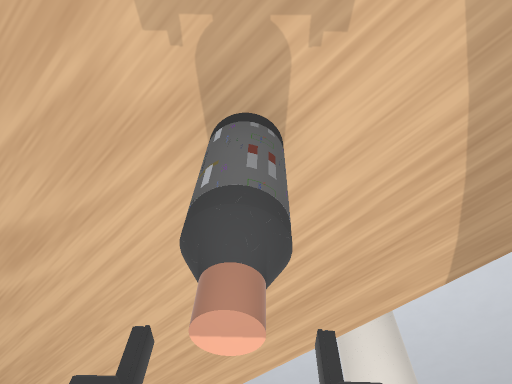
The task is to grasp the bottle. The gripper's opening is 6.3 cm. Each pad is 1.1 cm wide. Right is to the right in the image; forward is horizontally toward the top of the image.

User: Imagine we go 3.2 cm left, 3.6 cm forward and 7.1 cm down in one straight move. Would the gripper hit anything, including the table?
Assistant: Yes
